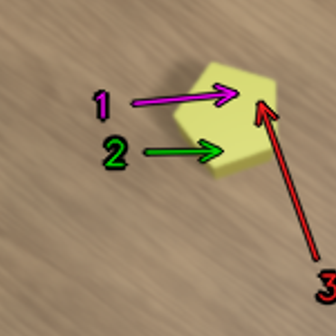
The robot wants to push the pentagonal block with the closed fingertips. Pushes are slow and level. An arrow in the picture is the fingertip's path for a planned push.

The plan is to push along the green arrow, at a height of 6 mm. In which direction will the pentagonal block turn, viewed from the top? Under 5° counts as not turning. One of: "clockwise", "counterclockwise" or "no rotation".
counterclockwise
